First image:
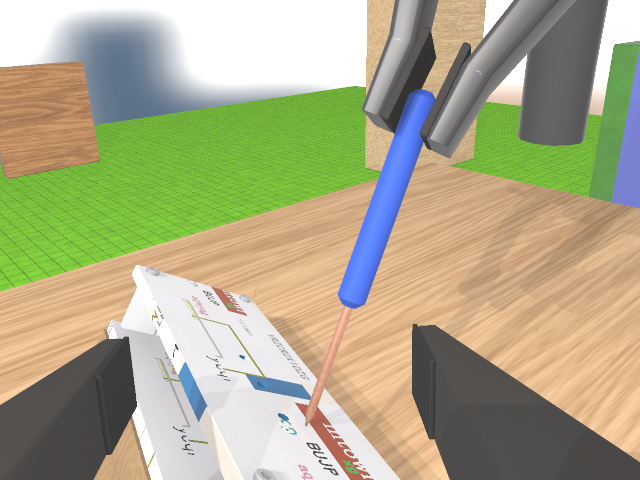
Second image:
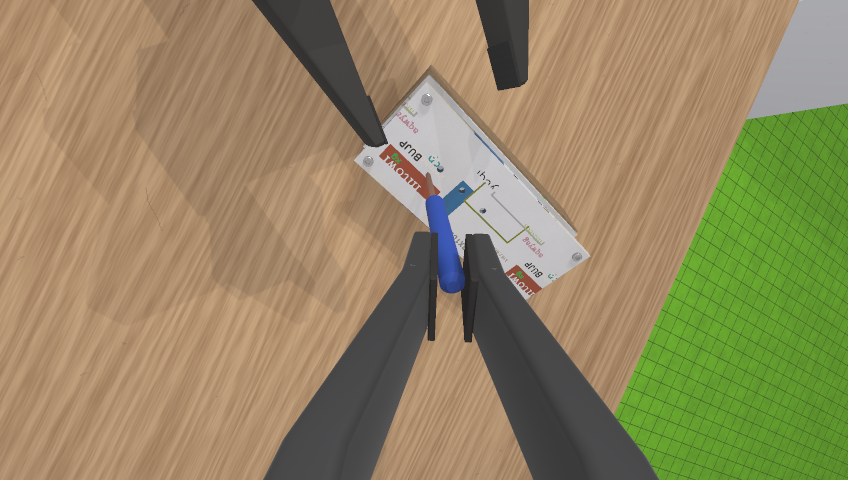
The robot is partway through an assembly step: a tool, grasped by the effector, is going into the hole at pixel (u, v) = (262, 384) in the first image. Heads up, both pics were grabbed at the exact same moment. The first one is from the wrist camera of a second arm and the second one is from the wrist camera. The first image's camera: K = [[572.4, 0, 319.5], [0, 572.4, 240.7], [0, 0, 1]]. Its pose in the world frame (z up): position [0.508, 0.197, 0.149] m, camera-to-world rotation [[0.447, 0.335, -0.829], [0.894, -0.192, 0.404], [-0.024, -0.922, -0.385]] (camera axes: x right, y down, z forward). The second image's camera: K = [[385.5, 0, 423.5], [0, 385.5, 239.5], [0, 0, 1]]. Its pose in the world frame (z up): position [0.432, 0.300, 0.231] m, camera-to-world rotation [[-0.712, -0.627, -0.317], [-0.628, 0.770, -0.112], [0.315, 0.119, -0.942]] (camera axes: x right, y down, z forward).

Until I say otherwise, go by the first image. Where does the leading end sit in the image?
(305, 426)
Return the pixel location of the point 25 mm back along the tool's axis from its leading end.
(334, 344)
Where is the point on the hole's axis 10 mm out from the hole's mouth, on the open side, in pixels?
(276, 356)
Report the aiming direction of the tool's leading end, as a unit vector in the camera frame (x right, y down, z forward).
[-0.33, 0.94, 0.09]
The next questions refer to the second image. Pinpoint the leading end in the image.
(427, 172)
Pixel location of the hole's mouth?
(462, 190)
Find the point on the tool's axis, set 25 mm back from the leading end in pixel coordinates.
(431, 191)
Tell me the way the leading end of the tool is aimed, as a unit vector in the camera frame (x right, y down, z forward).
[-0.07, -0.50, 0.86]
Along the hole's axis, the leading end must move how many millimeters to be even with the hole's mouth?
0.2 mm
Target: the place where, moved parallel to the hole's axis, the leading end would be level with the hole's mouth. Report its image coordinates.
(427, 172)
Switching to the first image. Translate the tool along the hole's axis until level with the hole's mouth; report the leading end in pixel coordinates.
(305, 426)
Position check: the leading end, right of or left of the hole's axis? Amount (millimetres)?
16.8 mm right
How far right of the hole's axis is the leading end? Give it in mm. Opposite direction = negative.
16.8
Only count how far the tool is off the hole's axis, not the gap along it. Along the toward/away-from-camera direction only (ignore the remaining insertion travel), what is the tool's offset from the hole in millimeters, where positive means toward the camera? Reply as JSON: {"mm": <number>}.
{"mm": 12.4}
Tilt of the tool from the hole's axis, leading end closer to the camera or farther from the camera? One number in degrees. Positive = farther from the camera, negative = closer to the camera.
-1
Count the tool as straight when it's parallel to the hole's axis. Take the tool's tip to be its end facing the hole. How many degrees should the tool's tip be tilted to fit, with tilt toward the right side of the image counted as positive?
-7°
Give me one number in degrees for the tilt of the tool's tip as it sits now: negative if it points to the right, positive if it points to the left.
-7°
